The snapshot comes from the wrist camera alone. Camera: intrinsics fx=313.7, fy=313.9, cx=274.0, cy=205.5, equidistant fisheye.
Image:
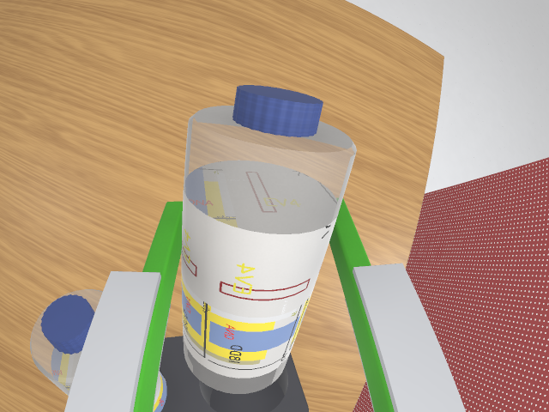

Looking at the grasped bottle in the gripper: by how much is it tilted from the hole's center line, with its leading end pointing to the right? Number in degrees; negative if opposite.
-10
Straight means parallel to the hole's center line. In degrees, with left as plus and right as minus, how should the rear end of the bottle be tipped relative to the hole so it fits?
+10°
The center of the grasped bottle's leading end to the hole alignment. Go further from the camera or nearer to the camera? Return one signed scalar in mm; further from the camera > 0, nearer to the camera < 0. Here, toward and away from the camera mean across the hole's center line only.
+0.2
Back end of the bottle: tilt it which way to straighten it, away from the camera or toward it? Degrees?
Toward the camera, 5°
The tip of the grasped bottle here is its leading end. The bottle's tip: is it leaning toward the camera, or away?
toward
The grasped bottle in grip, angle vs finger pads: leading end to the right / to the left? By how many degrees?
left, 10°
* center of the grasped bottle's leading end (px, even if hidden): (235, 350)
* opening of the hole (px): (243, 378)
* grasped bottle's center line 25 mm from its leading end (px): (239, 326)
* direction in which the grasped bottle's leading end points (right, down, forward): [-0.17, 0.87, 0.47]
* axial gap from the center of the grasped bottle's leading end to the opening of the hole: 45.8 mm
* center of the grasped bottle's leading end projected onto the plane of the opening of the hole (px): (240, 379)
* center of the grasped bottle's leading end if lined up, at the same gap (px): (238, 350)
